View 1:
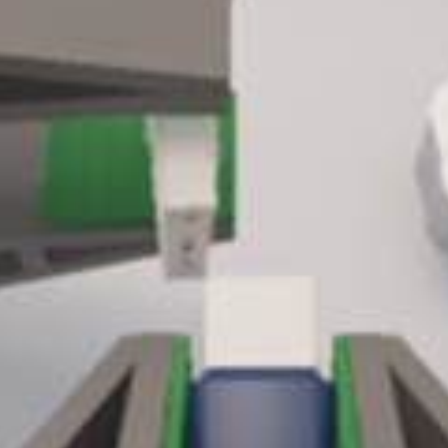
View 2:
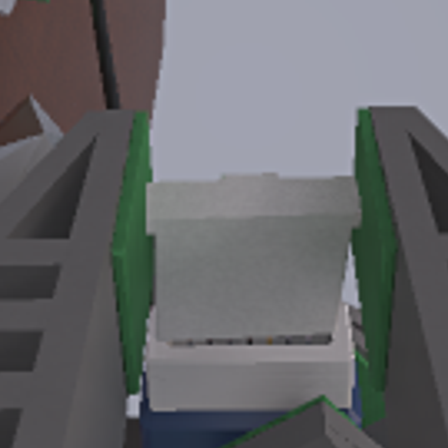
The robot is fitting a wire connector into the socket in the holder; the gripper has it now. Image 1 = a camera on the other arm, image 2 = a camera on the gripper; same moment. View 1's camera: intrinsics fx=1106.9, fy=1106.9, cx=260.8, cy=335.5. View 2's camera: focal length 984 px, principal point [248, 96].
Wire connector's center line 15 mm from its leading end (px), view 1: [175, 119]
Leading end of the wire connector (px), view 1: [187, 247]
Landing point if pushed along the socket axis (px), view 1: [185, 327]
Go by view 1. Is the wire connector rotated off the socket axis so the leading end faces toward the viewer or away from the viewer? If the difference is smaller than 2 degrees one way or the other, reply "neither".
Away
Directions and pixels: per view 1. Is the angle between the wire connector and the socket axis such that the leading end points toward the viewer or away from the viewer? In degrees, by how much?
Away, 3 degrees
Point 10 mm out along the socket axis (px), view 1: [261, 237]
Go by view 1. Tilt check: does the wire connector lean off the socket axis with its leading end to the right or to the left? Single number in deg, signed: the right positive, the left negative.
+6
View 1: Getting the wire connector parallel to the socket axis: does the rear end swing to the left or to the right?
Right
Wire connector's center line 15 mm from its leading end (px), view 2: [251, 228]
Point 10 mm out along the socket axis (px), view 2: [248, 269]
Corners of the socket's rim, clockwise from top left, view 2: [168, 315], [330, 313], [333, 344], [165, 346]
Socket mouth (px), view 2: [249, 329]
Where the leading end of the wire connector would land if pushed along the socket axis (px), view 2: [245, 377]
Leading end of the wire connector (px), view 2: [244, 321]
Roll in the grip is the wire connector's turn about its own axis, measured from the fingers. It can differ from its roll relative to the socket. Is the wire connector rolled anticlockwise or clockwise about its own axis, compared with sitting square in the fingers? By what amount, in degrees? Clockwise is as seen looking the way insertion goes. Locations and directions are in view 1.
Anticlockwise, 5 degrees
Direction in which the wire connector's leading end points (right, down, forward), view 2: [-0.05, 0.79, 0.61]
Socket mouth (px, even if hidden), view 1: [261, 326]
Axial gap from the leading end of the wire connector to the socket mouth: 9.1 mm
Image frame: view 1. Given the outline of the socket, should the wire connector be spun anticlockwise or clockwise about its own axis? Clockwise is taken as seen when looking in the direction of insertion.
Clockwise
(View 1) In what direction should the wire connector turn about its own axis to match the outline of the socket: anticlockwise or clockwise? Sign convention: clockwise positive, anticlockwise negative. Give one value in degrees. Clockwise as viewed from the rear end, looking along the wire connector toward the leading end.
+5
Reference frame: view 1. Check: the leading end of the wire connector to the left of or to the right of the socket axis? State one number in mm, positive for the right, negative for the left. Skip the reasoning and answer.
-7.7
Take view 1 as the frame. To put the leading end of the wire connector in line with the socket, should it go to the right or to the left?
Right
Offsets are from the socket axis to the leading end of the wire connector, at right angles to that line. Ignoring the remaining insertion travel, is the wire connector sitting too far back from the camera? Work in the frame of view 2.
No.
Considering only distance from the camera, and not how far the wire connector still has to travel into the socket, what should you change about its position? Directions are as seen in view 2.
Move it farther from the camera
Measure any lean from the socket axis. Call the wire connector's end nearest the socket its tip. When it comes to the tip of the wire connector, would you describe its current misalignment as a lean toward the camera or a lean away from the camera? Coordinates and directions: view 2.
Away
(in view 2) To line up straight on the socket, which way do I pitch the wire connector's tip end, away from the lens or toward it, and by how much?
Toward the lens, 6°
